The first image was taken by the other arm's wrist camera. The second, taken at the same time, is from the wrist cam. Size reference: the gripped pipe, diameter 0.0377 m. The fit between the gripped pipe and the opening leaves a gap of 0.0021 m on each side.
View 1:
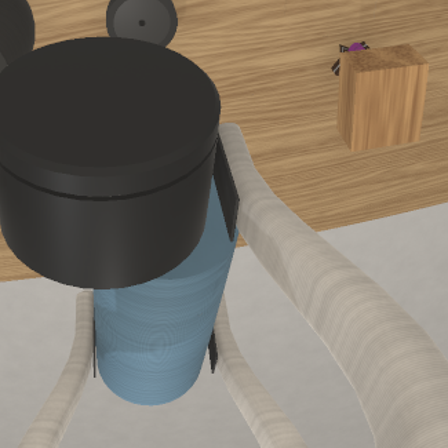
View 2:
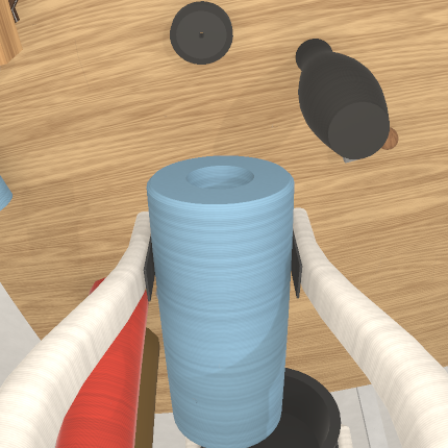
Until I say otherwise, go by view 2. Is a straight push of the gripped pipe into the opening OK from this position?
Not yet. Swing the gripped pipe's tail end 7 degrees towards the camera, pivoting on its tip. Shift the gripped pipe 15.6 mm right. Then guide it straight in.
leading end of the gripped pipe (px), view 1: (165, 215)
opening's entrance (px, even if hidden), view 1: (102, 207)
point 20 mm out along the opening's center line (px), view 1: (103, 261)
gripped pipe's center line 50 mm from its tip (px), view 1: (154, 312)
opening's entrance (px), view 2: (271, 418)
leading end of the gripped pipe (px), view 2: (227, 408)
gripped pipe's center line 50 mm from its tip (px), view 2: (223, 293)
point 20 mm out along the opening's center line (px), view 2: (274, 385)
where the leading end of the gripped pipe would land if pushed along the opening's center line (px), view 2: (227, 415)
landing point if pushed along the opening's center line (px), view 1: (166, 201)
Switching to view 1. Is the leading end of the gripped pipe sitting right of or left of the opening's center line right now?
right
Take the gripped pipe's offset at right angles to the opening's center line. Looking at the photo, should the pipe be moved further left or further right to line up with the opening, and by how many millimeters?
Further left, 15.3 mm
